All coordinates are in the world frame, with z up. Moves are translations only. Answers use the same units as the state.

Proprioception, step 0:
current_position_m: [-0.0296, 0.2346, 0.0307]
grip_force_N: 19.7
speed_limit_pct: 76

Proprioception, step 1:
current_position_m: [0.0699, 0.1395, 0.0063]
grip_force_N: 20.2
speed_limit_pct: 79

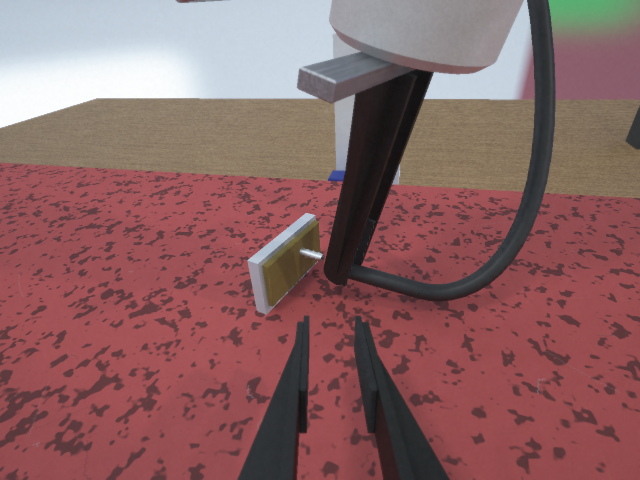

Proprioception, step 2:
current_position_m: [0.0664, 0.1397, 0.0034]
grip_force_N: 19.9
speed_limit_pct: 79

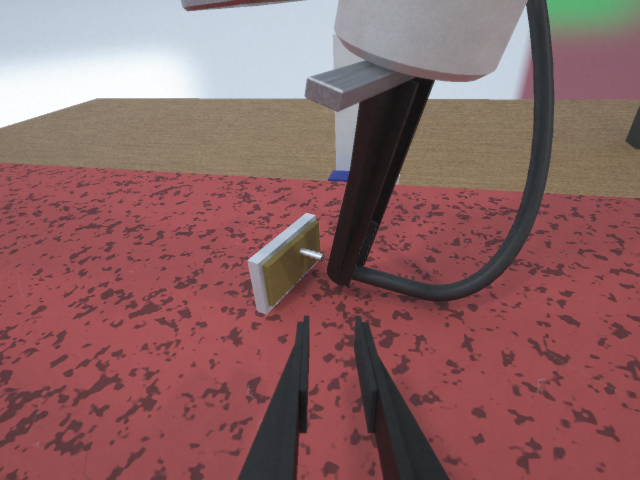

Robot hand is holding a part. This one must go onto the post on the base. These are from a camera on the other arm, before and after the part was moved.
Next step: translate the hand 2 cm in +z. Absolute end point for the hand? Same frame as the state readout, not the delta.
[0.0664, 0.1397, 0.0234]
